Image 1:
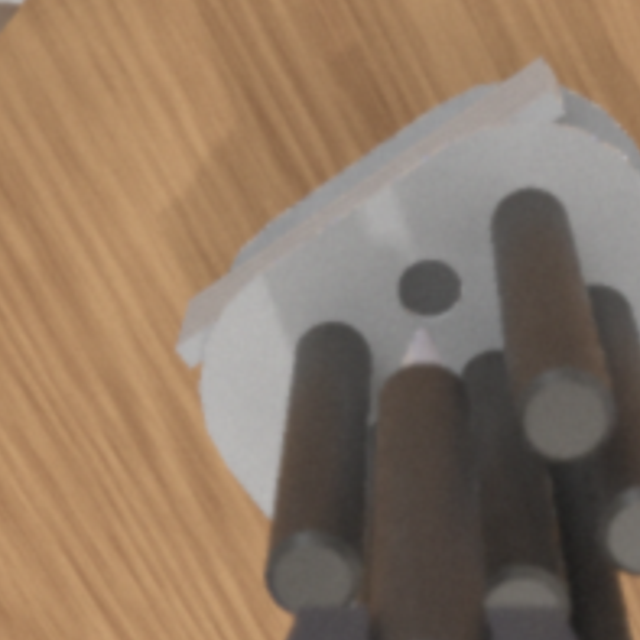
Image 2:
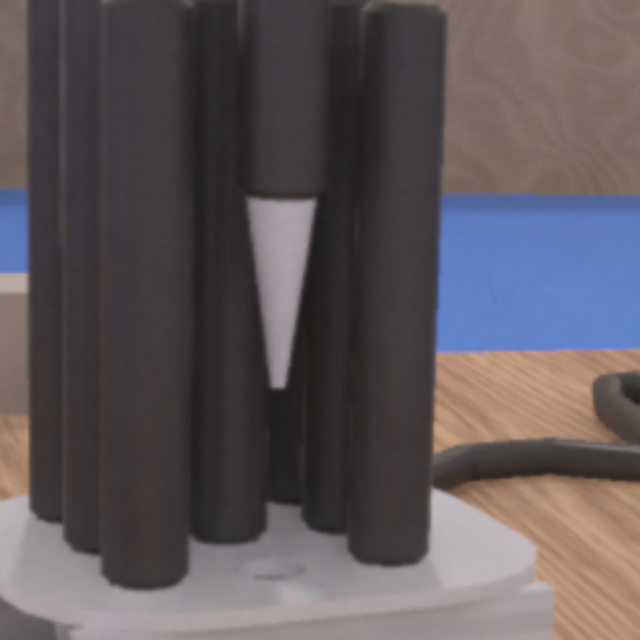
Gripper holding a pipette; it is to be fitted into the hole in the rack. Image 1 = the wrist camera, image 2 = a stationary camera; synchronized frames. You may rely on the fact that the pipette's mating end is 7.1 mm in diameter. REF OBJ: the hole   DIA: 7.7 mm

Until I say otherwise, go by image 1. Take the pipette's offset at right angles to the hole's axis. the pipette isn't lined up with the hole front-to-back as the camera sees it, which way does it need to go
back, away from the camera

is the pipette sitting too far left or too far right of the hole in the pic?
too far left

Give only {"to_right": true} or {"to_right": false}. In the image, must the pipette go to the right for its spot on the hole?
{"to_right": true}
